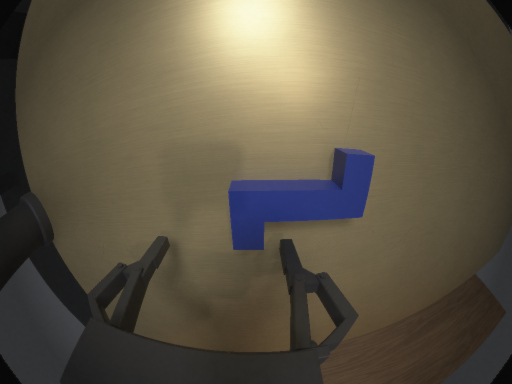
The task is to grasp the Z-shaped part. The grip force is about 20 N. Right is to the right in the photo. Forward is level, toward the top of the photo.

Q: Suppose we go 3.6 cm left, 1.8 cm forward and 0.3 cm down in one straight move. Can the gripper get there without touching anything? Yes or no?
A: No
